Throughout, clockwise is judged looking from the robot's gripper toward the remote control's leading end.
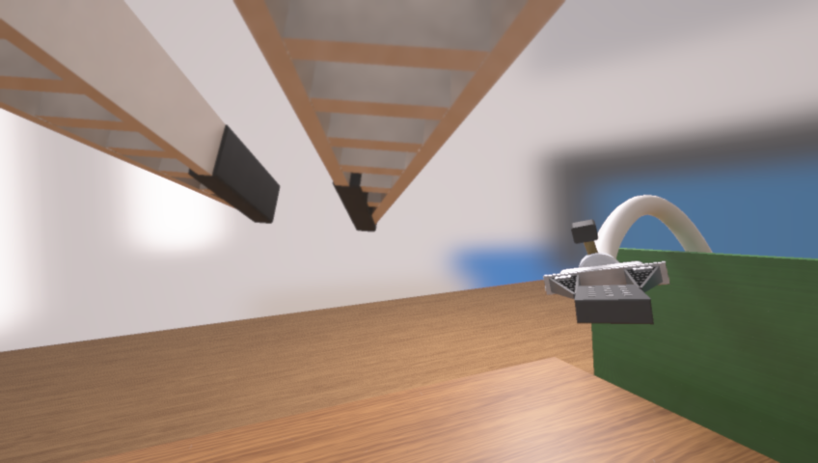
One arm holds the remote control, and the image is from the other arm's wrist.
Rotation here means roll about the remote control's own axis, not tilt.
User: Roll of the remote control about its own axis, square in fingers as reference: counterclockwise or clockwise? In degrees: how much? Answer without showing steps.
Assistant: Counterclockwise, 4 degrees
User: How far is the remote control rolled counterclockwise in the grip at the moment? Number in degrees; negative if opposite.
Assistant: 4
